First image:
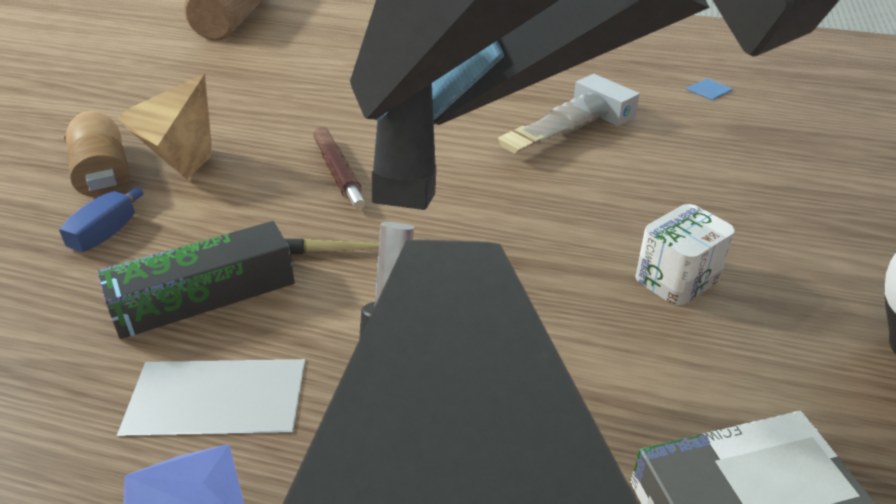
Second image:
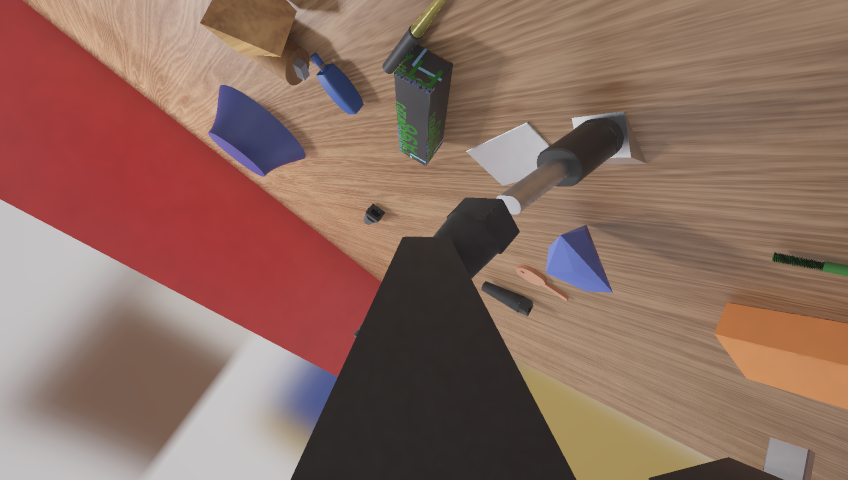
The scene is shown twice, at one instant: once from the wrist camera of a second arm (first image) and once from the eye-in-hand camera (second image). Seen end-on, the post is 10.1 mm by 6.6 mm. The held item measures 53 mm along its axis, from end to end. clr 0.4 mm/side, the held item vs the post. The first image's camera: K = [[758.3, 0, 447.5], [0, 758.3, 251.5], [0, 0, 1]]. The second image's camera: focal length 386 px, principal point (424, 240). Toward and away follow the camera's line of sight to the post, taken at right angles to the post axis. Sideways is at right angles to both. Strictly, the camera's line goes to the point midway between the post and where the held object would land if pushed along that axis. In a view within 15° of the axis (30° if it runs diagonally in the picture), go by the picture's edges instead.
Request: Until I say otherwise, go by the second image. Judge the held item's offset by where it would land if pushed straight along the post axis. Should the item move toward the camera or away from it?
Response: away
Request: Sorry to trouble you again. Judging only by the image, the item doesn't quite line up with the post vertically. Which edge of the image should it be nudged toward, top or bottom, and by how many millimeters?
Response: Bottom, 0.6 mm
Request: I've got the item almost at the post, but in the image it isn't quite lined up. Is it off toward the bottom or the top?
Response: top
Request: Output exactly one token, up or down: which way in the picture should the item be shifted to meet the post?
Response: down
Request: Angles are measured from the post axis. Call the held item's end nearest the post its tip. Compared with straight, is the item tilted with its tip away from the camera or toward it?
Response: It's tilted with its tip toward the camera.
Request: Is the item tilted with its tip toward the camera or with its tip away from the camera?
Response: It's tilted 6° with its tip toward the camera.
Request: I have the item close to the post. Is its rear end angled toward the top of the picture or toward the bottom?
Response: Bottom
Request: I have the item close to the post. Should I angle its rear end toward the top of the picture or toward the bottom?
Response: Top
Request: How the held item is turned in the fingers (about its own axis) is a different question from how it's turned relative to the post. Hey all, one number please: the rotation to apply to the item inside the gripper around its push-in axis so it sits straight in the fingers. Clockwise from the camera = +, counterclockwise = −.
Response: 33°
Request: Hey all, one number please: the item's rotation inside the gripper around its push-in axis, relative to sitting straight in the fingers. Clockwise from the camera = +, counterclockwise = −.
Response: -33°
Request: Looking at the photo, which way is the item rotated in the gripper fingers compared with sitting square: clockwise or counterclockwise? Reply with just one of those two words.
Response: counterclockwise
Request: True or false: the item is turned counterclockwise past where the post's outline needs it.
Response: True
